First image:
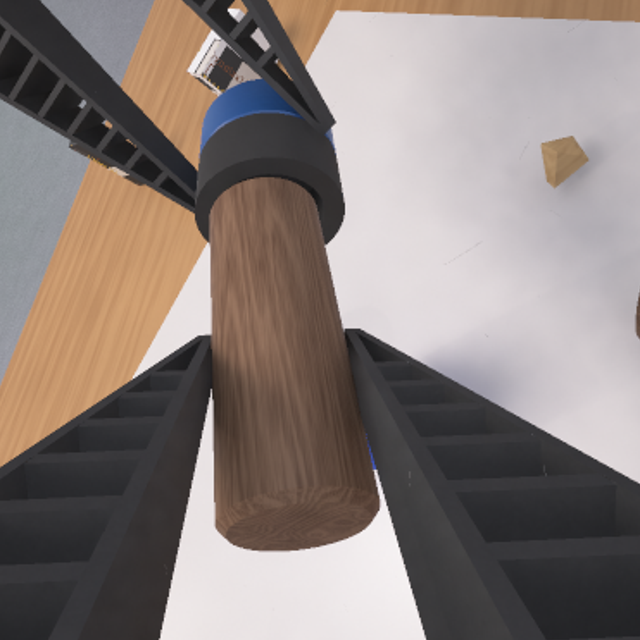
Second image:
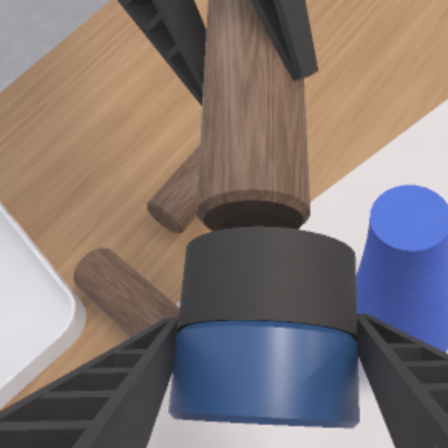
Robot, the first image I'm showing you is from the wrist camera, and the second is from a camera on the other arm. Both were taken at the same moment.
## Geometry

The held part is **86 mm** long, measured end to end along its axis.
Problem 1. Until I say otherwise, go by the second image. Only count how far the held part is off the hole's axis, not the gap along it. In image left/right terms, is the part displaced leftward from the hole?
Yes
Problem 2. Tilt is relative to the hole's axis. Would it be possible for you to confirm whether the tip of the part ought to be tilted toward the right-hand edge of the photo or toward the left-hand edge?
It ought to be tilted toward the left-hand edge.
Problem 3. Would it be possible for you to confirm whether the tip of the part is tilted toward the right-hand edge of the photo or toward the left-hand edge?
It is tilted toward the right-hand edge.
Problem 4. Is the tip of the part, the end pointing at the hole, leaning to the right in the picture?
Yes
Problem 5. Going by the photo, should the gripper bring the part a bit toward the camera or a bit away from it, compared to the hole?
A bit away from the camera, 7 mm.
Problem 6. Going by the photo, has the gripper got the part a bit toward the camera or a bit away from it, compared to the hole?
A bit toward the camera, 7 mm.
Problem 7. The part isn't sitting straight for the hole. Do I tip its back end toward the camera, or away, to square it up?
Toward
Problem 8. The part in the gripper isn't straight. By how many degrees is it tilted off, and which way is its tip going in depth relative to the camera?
2°, tip toward the camera
